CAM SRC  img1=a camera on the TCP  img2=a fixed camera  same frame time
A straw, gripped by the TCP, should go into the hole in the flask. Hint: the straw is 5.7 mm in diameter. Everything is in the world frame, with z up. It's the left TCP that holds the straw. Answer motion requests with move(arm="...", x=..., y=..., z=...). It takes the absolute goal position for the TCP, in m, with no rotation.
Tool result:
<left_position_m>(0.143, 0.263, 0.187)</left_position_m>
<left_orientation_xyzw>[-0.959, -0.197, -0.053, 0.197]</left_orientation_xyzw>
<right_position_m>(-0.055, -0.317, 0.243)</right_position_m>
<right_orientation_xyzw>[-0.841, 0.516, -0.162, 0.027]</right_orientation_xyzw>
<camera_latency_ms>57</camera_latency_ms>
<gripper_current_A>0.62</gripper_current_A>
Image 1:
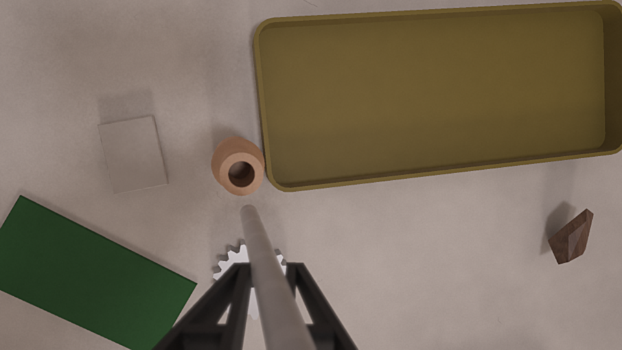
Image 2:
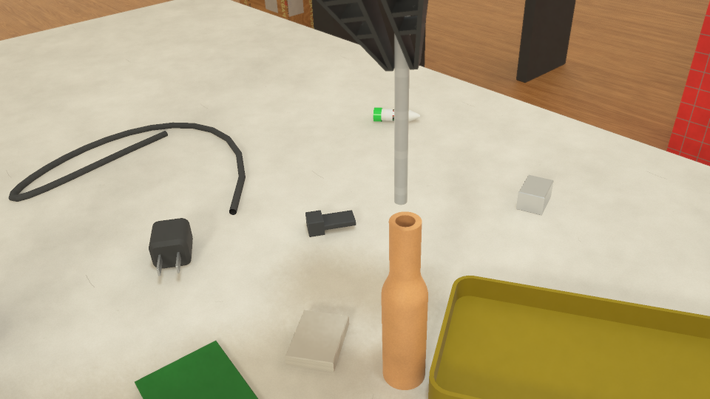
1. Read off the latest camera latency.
57 ms
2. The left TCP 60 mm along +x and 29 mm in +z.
move(arm="left", x=0.203, y=0.263, z=0.216)
